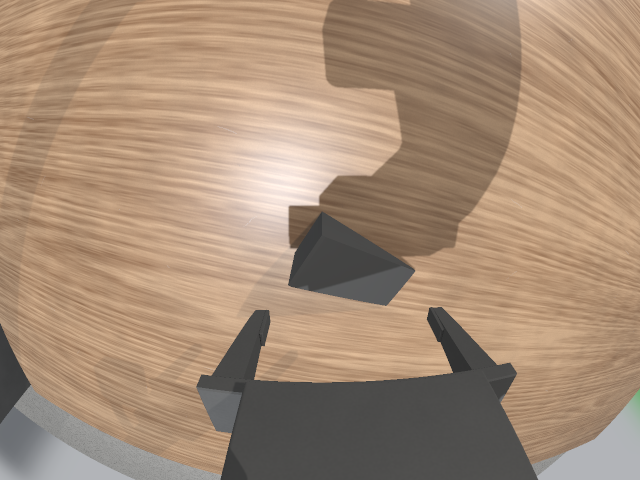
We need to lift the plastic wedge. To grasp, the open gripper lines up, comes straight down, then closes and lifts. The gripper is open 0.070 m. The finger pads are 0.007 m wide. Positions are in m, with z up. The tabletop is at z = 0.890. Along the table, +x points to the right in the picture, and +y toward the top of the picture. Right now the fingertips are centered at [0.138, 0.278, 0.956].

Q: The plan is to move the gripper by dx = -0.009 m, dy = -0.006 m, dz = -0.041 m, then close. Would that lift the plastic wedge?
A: No.

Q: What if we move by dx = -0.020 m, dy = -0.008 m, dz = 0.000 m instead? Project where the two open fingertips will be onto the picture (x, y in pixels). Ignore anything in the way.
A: [228, 326] and [382, 328]

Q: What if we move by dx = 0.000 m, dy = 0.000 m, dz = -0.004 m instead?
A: [271, 311] and [425, 308]

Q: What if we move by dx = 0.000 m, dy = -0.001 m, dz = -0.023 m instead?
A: [277, 290] and [413, 288]

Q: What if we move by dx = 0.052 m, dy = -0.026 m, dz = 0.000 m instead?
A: [381, 357] and [502, 343]
